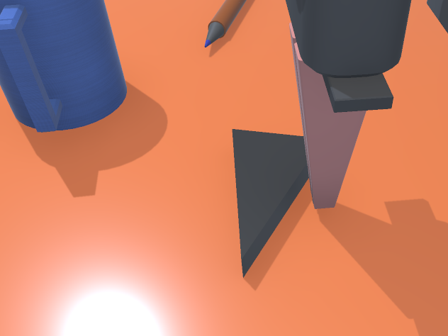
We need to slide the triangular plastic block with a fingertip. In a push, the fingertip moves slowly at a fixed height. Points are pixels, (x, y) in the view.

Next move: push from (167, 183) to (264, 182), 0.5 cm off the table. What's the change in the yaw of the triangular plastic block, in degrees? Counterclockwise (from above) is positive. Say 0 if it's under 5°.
0
